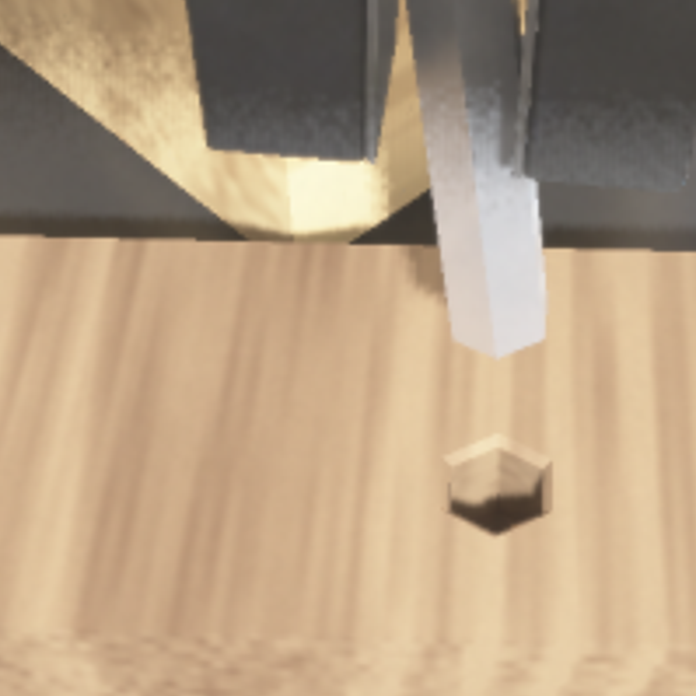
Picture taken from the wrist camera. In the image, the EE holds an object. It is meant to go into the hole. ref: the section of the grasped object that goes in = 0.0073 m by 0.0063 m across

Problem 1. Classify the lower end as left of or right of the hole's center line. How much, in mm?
Right, 0.2 mm
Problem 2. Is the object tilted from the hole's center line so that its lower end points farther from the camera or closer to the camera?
Closer
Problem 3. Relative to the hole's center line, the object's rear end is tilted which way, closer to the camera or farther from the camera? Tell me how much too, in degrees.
Farther, 4°
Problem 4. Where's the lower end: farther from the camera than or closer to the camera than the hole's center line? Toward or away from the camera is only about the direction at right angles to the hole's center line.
Farther
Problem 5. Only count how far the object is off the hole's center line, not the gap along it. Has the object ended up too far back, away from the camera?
Yes
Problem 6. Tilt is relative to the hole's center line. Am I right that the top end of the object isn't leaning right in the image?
Yes
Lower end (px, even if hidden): [501, 325]
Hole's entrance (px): [496, 484]
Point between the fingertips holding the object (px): [452, 105]
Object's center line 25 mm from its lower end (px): [466, 31]
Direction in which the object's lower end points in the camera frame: [0.09, 0.79, 0.61]
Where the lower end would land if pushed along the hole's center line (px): [499, 458]
